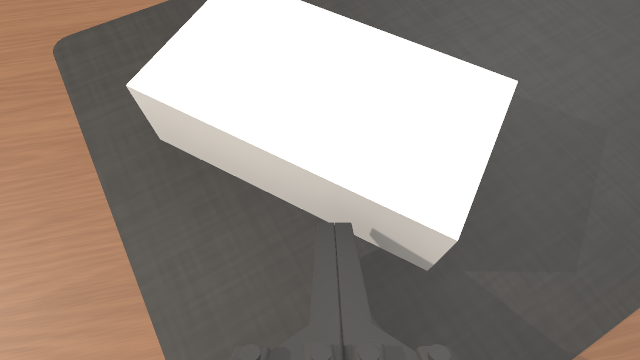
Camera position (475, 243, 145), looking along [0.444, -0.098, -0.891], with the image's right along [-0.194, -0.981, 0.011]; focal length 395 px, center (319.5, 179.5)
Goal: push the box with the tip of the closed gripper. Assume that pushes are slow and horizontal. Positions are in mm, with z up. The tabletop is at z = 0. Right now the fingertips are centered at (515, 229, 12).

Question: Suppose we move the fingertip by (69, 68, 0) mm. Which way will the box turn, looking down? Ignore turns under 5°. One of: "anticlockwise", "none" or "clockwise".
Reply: none
